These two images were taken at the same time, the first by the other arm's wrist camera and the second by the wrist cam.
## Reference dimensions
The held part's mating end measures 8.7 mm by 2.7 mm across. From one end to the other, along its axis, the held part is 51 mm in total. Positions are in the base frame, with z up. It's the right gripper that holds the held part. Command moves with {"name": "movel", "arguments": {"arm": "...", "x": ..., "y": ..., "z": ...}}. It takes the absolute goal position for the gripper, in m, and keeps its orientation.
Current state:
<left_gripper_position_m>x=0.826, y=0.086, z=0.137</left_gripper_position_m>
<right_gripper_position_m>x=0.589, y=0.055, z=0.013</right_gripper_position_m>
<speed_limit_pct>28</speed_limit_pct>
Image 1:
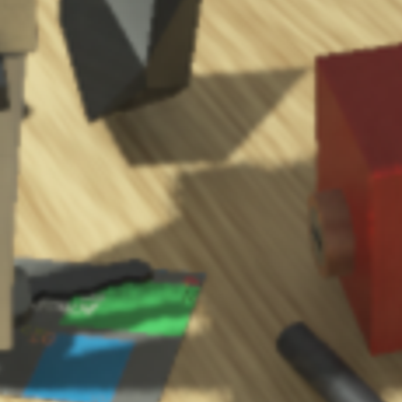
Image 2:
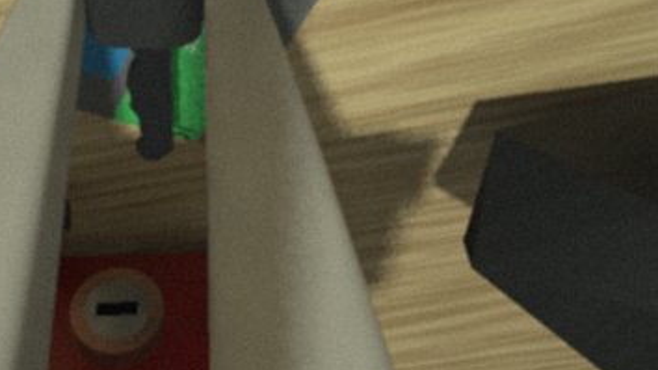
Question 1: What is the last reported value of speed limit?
28%

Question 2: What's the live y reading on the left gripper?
0.086
